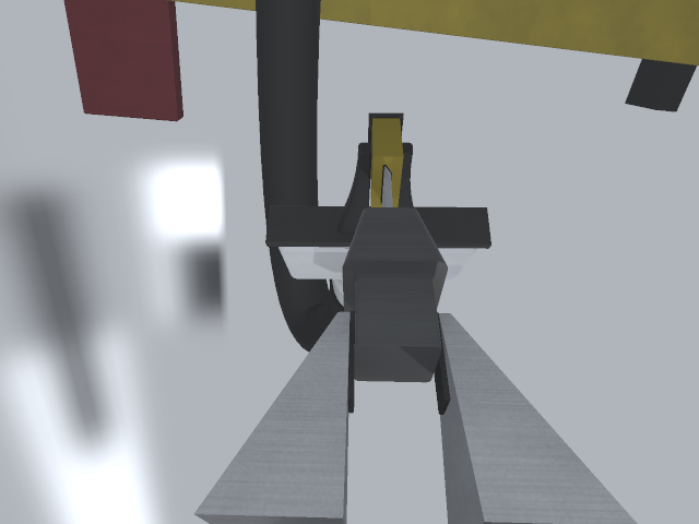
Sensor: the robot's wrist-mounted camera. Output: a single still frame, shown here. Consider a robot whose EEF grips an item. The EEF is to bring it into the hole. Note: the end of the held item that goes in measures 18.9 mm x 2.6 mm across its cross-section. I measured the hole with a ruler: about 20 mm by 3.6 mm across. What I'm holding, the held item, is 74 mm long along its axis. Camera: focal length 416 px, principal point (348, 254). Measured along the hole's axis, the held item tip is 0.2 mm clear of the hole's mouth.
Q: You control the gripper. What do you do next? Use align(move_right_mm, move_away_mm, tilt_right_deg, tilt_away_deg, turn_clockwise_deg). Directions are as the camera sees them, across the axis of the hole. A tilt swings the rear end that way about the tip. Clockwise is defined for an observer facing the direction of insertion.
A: align(-0.1, 0.5, 0, 0, 0)
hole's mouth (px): (386, 185)
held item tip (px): (386, 184)
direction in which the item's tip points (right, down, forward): [0.03, -0.77, 0.64]
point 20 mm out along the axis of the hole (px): (388, 222)
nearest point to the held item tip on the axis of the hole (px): (386, 185)
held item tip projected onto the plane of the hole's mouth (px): (386, 184)
